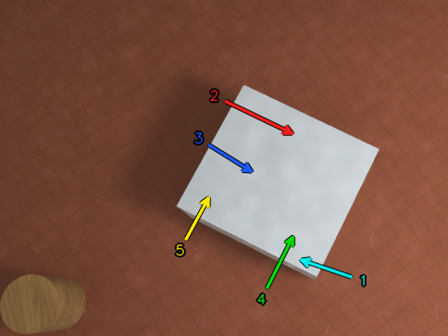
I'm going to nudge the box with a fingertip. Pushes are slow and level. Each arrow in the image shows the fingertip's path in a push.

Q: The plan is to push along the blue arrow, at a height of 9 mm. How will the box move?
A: It slides along with almost no turn.
